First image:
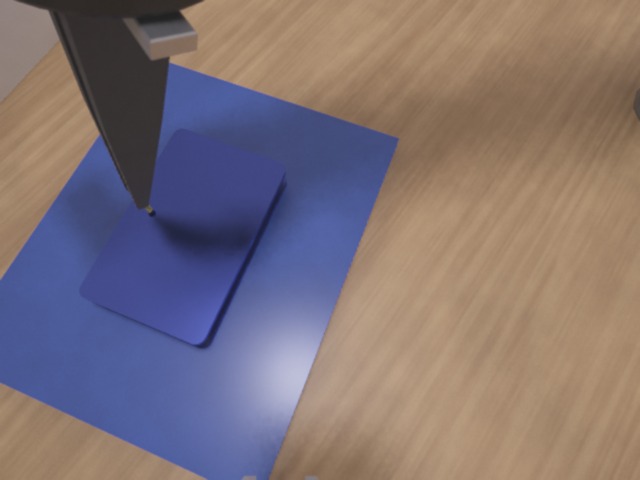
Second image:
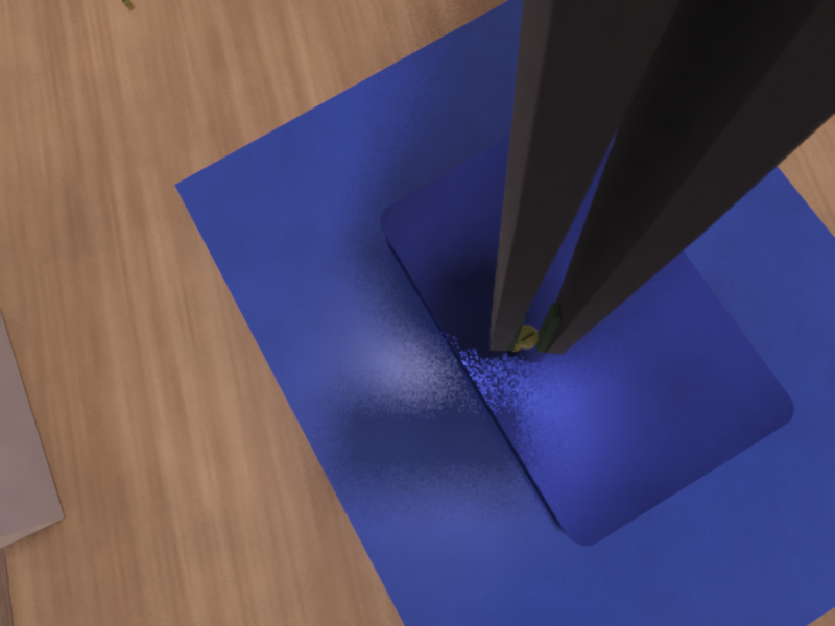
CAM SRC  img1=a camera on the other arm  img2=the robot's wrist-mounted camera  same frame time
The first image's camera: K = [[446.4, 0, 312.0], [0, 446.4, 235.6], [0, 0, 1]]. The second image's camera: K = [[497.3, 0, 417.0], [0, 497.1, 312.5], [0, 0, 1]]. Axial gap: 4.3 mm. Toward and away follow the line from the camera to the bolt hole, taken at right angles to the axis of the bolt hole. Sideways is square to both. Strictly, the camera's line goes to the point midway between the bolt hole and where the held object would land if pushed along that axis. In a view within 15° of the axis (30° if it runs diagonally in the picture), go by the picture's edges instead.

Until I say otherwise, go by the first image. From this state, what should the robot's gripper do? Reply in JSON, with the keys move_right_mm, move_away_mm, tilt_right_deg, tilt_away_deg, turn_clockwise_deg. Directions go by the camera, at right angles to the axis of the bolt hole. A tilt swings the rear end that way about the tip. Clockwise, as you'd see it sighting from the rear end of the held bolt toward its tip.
{"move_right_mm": -0.2, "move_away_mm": 0.0, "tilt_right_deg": 0, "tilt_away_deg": 0, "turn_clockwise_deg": 0}
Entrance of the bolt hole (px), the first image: (152, 213)
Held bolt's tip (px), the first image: (149, 210)
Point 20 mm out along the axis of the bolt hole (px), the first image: (139, 197)
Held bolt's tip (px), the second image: (514, 346)
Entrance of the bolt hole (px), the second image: (512, 349)
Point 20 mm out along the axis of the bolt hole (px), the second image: (523, 340)
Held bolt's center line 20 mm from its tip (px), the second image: (526, 337)
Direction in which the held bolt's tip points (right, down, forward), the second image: [0.04, 0.18, 0.98]
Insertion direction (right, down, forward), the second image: [0.05, 0.18, 0.98]
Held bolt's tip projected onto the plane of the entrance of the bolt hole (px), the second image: (512, 348)
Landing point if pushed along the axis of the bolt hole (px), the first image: (152, 213)
